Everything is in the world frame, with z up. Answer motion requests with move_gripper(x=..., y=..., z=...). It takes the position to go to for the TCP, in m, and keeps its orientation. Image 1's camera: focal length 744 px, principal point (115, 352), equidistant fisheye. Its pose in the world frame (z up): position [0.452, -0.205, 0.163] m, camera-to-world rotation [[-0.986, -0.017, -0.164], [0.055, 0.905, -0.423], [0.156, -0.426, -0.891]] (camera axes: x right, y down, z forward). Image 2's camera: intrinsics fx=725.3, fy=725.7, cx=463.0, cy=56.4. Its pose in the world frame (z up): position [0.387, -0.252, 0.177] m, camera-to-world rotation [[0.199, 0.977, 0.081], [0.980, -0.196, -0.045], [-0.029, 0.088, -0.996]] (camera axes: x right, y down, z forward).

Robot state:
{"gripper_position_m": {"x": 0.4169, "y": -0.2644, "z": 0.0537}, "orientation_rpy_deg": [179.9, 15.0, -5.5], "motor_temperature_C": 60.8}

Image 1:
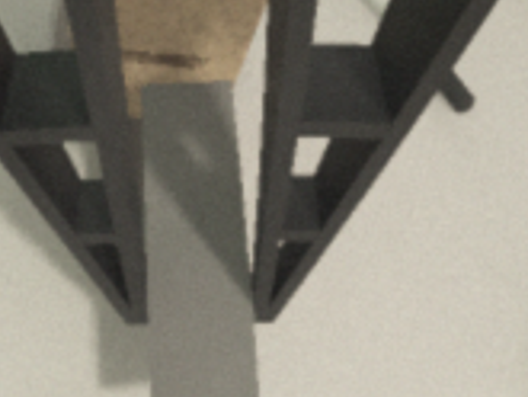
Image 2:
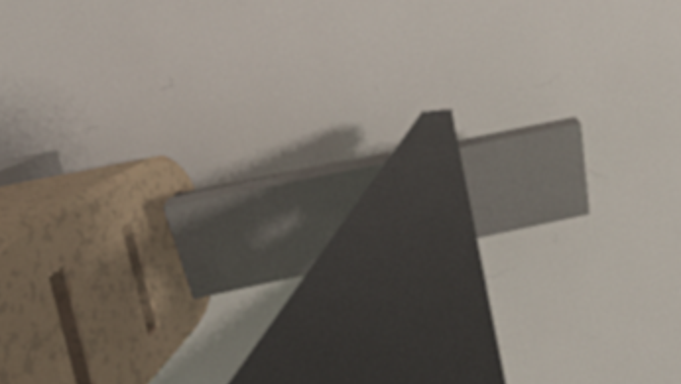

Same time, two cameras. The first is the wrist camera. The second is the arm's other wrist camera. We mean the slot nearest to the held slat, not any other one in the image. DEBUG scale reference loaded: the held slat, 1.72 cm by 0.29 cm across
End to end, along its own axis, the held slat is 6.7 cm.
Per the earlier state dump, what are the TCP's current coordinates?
{"x": 0.4169, "y": -0.2644, "z": 0.0537}

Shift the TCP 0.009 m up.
move_gripper(x=0.4169, y=-0.2644, z=0.0627)
